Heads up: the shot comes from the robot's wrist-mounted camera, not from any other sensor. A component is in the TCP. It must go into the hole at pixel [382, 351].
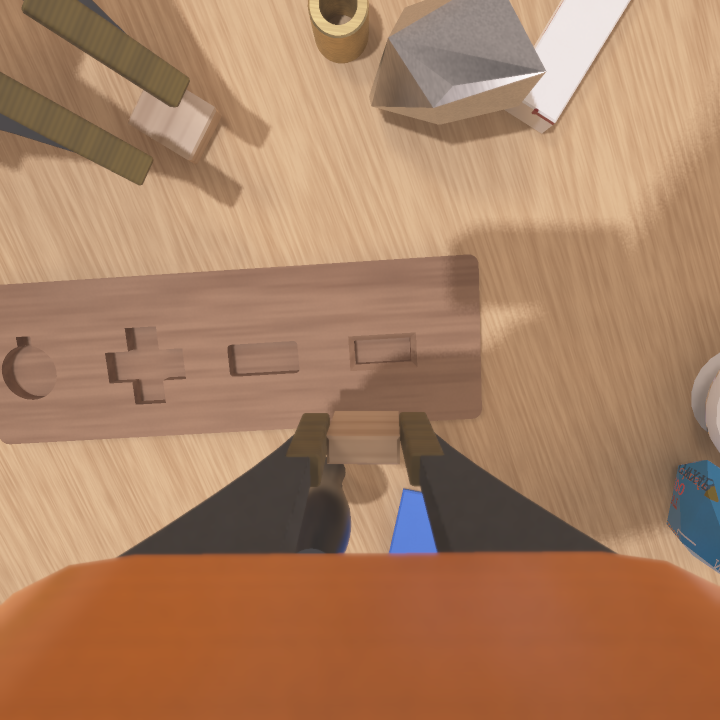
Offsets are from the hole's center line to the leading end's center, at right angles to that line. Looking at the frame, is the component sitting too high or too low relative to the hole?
Too low
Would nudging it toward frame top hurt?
No
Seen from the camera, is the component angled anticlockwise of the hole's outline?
No
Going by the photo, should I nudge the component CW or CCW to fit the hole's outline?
Nudge it 3° CCW.
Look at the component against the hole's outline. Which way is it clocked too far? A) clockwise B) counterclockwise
A
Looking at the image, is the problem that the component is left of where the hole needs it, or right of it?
It's left of it.
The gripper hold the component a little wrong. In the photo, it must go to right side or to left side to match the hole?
Right side
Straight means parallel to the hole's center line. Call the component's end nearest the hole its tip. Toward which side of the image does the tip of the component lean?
Right
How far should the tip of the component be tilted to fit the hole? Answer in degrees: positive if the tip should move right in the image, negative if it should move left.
-2°
